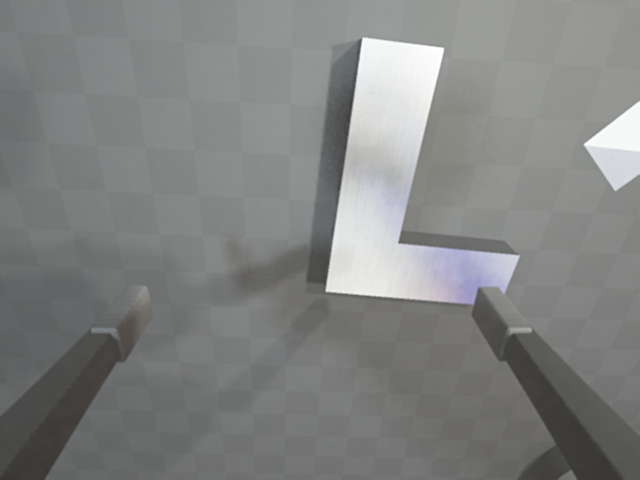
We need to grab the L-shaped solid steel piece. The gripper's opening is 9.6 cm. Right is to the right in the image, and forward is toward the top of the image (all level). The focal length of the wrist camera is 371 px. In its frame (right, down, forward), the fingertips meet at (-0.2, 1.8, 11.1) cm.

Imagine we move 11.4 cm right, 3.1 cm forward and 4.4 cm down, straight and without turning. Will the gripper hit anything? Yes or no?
No

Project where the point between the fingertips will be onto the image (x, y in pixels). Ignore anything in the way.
(619, 158)

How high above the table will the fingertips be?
2.5 cm
